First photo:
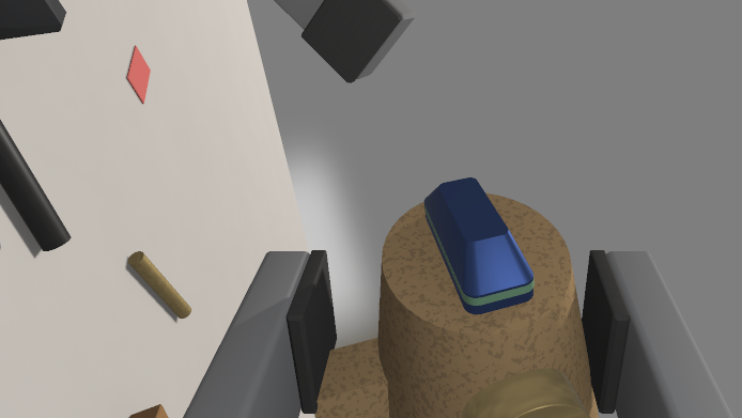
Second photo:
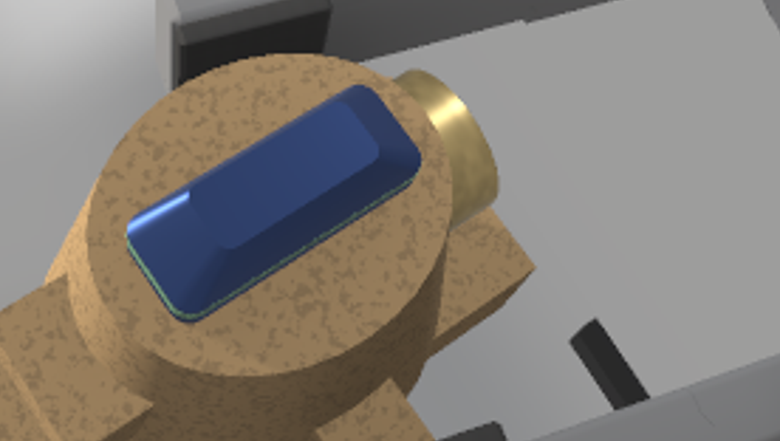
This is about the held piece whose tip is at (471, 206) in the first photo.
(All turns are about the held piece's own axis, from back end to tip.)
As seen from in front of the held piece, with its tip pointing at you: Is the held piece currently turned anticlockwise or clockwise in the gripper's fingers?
anticlockwise

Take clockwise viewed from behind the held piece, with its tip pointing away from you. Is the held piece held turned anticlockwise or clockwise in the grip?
clockwise

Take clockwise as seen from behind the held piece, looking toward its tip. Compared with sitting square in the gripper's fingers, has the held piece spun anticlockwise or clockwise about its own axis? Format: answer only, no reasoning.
clockwise

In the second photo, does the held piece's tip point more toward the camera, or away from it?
toward
